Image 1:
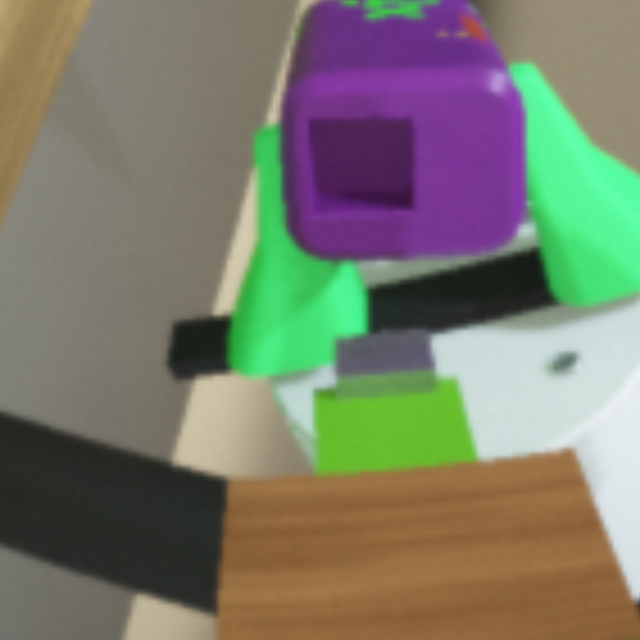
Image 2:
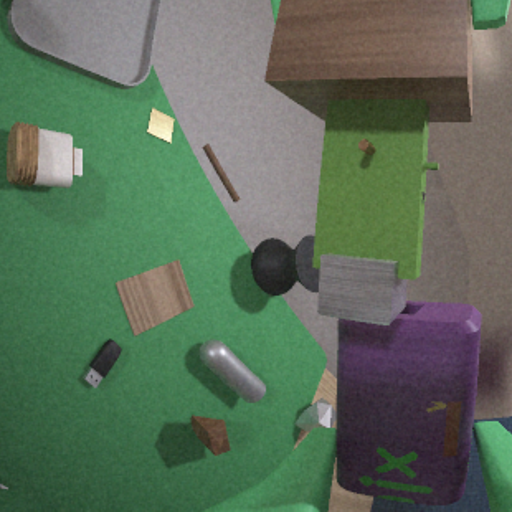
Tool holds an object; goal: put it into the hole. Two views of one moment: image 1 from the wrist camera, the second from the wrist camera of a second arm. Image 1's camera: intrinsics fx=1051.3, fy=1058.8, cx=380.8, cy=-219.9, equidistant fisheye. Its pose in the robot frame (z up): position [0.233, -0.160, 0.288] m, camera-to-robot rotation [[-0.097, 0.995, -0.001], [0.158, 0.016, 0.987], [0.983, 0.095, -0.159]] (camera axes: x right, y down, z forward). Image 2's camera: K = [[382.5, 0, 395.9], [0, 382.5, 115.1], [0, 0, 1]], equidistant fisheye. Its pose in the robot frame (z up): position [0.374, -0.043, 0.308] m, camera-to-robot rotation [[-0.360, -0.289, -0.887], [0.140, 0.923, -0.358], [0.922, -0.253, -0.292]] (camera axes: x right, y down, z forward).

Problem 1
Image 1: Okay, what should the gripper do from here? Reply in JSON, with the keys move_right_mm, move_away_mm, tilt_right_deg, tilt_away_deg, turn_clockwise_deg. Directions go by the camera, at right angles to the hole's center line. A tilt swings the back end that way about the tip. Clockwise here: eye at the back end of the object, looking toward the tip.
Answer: {"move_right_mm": -1.4, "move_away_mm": -28.4, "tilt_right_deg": -2, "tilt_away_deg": -2, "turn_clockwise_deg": 2}
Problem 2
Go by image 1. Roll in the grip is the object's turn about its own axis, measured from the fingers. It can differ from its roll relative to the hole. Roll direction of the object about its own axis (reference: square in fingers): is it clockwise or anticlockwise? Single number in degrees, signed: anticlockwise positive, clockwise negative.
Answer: 0
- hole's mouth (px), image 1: [361, 168]
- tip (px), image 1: [382, 368]
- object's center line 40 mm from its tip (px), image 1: [410, 569]
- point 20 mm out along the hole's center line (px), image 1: [363, 231]
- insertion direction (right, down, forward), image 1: [-0.03, 0.00, 1.00]
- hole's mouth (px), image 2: [392, 306]
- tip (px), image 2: [363, 312]
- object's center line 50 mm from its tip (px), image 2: [383, 49]
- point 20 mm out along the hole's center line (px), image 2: [395, 229]
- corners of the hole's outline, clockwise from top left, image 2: [359, 309], [375, 300], [423, 304], [413, 314]
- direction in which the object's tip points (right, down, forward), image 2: [-0.07, 0.96, -0.26]
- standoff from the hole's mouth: 4 mm
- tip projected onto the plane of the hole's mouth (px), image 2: [363, 334]
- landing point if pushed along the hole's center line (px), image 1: [381, 352]
